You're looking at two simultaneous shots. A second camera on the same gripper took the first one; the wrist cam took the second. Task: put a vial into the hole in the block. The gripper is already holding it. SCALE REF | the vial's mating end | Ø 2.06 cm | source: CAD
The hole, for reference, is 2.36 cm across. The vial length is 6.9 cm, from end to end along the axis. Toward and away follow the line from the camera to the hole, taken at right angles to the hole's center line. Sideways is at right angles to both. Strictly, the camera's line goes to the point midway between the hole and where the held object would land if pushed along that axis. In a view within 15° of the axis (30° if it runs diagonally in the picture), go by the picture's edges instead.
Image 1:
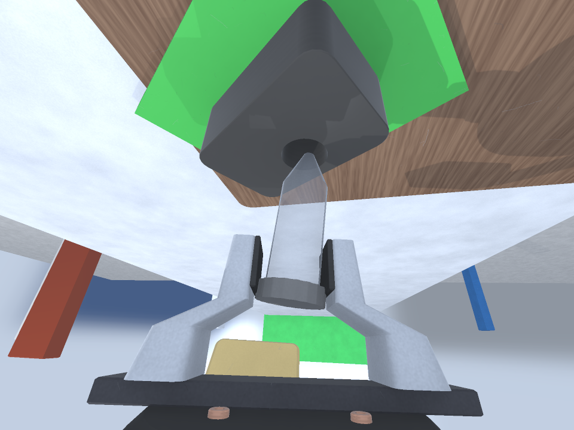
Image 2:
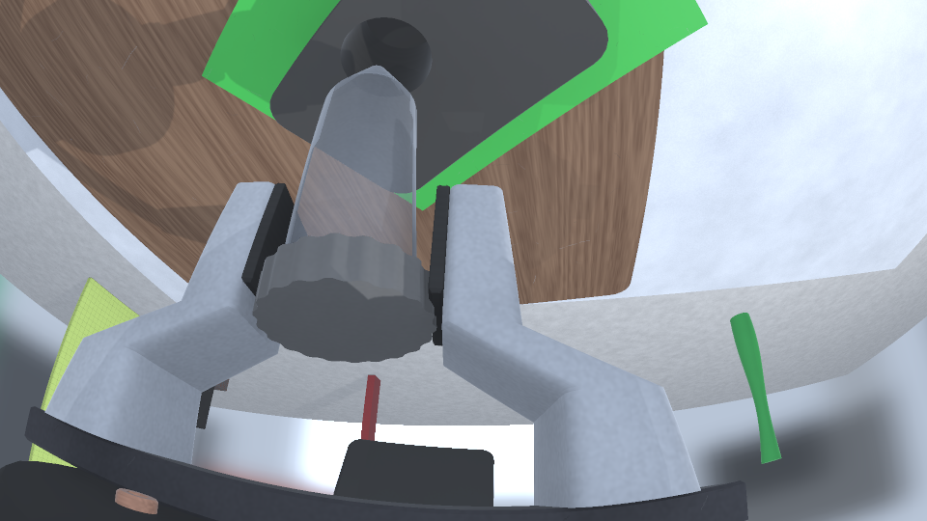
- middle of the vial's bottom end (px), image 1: (309, 156)
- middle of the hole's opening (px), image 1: (304, 155)
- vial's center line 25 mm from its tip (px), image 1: (303, 199)
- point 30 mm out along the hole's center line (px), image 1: (303, 207)
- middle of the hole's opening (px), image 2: (385, 59)
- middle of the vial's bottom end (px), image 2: (376, 74)
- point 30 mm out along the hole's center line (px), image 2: (360, 128)
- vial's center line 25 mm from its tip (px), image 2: (366, 131)
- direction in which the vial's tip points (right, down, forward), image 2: [-0.08, -0.81, 0.58]
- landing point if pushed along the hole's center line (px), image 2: (378, 69)
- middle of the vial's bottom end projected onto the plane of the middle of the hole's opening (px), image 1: (309, 152)
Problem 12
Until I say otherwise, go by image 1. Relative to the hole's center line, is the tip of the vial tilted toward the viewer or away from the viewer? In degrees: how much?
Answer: 0°
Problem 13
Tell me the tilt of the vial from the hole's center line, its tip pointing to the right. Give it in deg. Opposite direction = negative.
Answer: 6
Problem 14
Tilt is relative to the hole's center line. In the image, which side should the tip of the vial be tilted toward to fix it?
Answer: Left
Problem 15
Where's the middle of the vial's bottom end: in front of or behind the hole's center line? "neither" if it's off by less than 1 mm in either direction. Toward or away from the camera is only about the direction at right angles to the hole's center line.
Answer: in front
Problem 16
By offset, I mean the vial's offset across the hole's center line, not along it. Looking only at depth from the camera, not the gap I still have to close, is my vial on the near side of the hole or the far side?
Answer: It's on the near side.
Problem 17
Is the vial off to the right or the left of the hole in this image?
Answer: The right
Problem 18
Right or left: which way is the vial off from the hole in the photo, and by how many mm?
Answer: Right, 2.3 mm
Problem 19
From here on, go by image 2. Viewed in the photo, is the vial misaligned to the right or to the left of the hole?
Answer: Left
